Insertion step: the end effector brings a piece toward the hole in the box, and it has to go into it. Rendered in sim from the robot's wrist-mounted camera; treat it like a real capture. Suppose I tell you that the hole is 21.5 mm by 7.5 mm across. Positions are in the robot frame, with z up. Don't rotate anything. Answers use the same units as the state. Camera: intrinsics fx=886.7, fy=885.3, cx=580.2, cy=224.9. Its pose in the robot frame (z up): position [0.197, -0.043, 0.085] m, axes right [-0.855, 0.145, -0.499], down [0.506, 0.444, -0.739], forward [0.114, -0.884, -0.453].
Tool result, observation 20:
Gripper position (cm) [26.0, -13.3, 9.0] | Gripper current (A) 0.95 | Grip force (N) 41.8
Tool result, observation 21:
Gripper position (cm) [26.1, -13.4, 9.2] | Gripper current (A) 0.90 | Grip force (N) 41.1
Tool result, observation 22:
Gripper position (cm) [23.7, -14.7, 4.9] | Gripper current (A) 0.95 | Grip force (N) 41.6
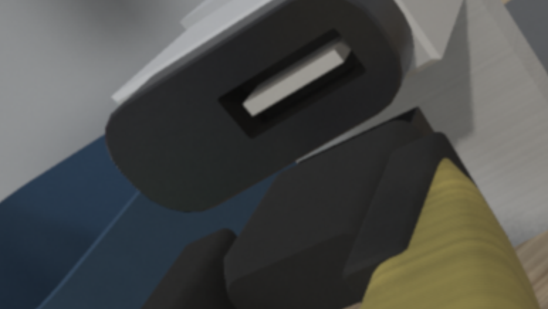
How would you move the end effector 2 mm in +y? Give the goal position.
[23.7, -14.5, 4.9]
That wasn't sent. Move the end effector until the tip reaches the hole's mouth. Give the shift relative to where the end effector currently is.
[0.4, -0.2, 1.4]
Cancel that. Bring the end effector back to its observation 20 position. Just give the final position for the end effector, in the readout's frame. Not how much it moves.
[26.0, -13.3, 9.0]
